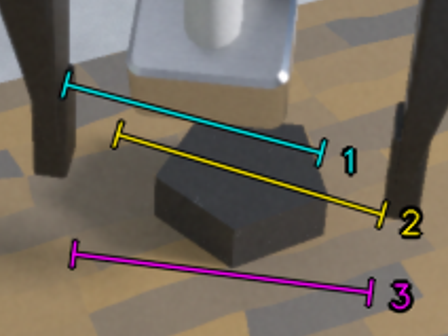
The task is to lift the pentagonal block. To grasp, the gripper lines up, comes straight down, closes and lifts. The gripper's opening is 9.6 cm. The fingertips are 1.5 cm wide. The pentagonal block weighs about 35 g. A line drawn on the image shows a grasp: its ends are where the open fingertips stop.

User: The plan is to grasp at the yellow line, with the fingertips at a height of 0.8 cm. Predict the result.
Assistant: It's held firmly, and lifts cleanly.
